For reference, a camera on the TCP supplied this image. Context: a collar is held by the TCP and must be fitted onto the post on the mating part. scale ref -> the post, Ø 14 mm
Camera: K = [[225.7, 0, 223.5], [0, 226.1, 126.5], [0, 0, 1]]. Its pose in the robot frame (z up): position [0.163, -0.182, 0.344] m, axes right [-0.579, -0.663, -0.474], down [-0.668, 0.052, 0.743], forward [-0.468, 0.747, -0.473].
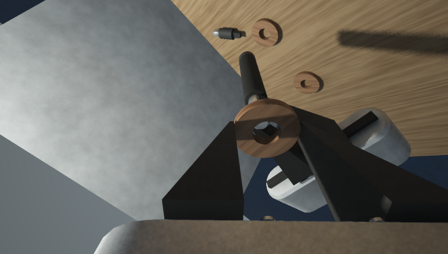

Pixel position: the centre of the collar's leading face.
(265, 126)
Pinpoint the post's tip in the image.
(261, 123)
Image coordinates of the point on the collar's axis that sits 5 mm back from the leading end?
(266, 130)
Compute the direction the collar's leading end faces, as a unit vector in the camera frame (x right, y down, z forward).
[0.01, -0.58, 0.82]
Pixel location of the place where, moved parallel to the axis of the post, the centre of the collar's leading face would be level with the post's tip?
(264, 125)
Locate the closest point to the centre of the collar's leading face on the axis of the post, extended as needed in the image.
(261, 125)
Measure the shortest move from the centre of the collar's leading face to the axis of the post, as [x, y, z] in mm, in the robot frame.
[2.7, 1.2, 0.8]
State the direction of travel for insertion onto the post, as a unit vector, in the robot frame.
[0.00, 0.57, -0.82]
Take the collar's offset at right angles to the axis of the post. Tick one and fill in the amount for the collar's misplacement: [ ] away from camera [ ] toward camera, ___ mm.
Away from camera, 2 mm
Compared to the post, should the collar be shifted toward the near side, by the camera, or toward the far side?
Toward the near side, 2 mm.
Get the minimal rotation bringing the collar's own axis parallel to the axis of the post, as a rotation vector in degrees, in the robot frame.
[0, 0, 0]
